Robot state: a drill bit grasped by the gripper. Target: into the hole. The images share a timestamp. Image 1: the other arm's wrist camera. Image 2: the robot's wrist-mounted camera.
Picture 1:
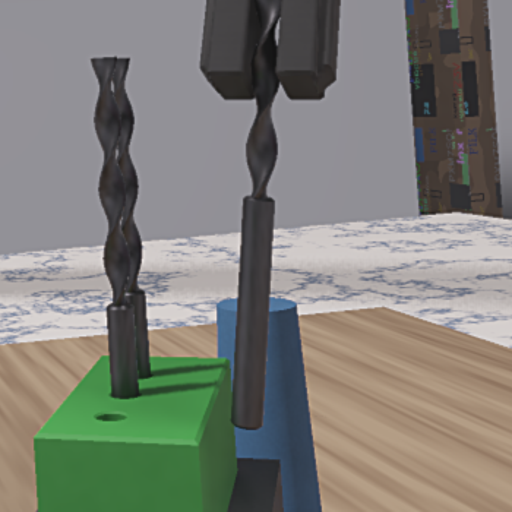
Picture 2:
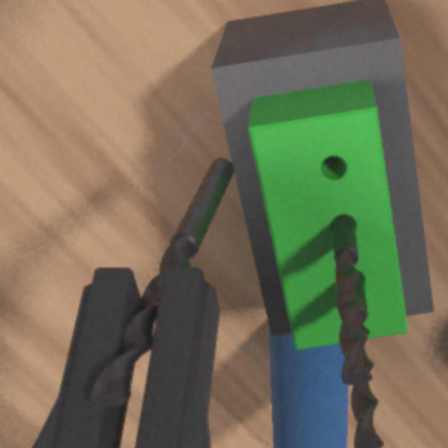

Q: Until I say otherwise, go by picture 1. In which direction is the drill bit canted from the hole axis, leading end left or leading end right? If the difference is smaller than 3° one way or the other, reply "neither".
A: Left
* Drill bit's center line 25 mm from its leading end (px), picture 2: (191, 232)

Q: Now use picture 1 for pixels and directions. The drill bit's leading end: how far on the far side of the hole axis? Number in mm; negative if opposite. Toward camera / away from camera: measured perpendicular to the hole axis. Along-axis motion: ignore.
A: -6.1

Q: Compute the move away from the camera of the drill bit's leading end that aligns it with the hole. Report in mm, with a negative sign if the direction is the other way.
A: 6.1
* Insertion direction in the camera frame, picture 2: [-0.06, -0.49, 0.87]
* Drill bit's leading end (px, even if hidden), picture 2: (222, 168)
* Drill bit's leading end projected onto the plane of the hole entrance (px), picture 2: (222, 167)
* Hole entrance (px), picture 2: (333, 168)
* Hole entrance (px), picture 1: (111, 416)
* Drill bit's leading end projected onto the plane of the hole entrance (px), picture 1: (246, 428)
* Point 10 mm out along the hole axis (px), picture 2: (335, 189)
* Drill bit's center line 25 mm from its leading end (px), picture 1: (257, 235)
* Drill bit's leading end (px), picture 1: (246, 426)
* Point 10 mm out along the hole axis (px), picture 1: (106, 344)
